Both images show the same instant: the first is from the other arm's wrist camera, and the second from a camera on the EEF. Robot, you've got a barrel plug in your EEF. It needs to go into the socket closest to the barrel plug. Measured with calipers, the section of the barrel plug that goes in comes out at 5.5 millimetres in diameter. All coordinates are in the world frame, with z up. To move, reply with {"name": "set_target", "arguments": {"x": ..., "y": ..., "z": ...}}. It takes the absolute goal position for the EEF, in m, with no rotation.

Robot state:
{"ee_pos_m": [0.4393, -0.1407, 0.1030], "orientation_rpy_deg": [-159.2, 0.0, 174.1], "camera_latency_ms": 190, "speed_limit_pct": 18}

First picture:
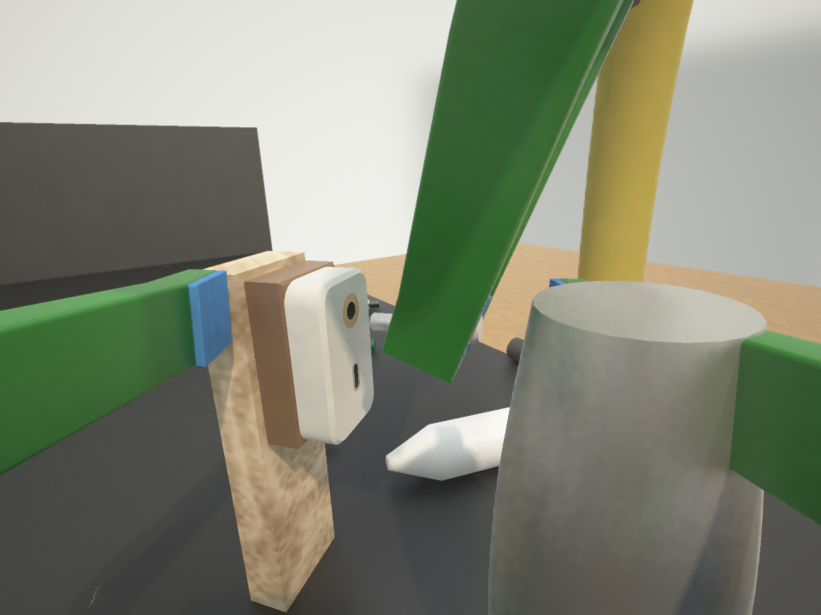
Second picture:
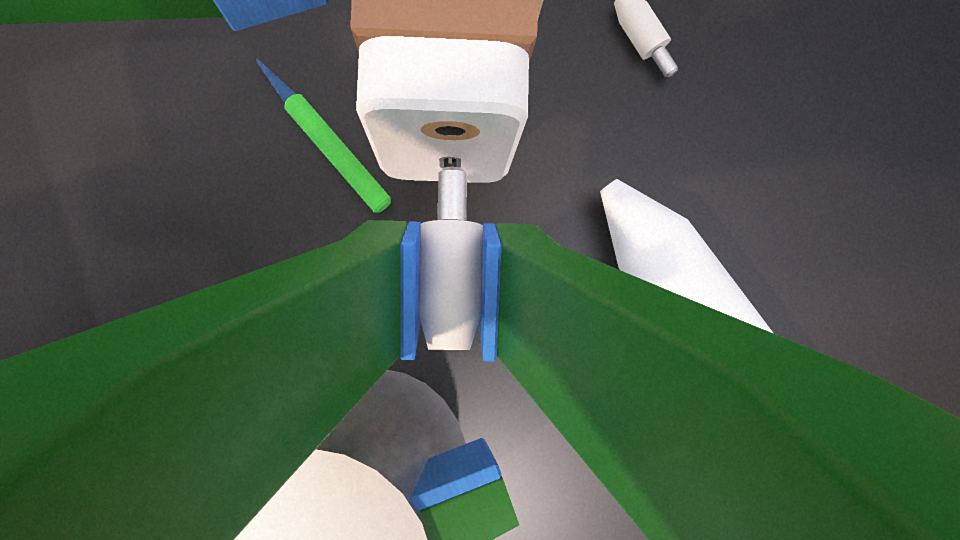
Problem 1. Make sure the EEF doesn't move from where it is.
{"name": "set_target", "arguments": {"x": 0.4393, "y": -0.1407, "z": 0.1030}}
